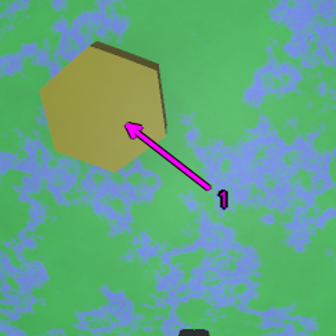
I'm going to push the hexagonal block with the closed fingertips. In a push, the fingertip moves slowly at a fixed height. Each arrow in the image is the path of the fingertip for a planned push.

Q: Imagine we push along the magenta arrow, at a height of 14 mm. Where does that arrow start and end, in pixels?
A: From (208, 187) to (128, 125)

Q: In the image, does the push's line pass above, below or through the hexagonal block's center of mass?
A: Through it

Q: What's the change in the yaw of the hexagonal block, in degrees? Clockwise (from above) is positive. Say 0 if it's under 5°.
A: 0
